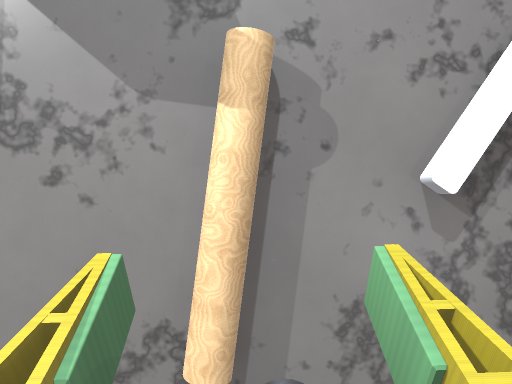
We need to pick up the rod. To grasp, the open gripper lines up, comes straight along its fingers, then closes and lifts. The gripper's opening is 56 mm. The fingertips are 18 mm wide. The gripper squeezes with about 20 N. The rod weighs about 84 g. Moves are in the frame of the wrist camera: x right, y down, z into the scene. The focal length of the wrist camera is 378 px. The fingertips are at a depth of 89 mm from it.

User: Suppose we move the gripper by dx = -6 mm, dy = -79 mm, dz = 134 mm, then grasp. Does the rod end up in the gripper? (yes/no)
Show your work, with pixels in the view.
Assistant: Open fingertips: (195, 94) and (290, 92)
Their height above the table: 20 mm
Way in: clear.
The fingers overlap it by 16 mm from their tips.
Width at the pads: 29 mm
Once gripped, the pads press on it about 15° from head-on.
Weight: about 84 g
Center of mass: (229, 206)
The pads can hold that.
Answer: yes

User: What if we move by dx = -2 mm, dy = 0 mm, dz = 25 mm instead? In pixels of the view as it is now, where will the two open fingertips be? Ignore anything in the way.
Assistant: (151, 262) and (337, 256)
